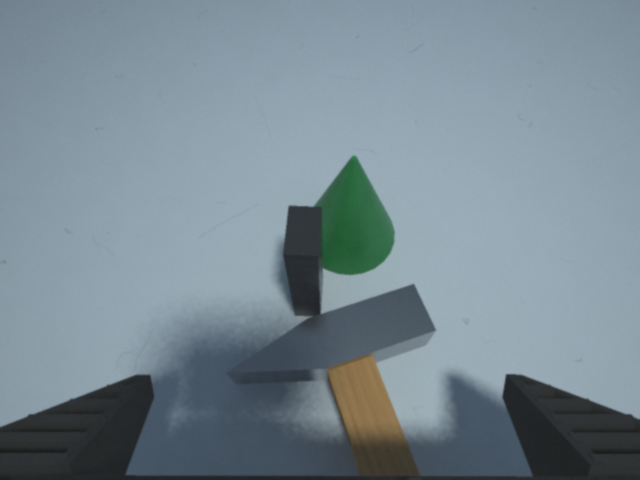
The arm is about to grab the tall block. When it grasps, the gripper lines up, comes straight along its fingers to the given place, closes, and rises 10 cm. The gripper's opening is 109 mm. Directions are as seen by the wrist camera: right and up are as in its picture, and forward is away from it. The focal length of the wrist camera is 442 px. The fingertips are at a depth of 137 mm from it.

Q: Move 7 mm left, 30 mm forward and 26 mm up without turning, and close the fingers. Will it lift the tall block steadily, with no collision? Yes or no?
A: No

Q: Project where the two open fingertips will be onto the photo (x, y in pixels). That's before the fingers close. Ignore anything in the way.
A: (163, 290) and (451, 289)

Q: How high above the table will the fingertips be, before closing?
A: 45 mm

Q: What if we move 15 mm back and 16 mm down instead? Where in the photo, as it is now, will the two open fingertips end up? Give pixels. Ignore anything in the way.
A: (132, 461) and (526, 462)

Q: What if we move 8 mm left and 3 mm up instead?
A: (128, 377) and (479, 377)

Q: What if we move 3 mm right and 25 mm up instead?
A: (160, 306) and (512, 305)
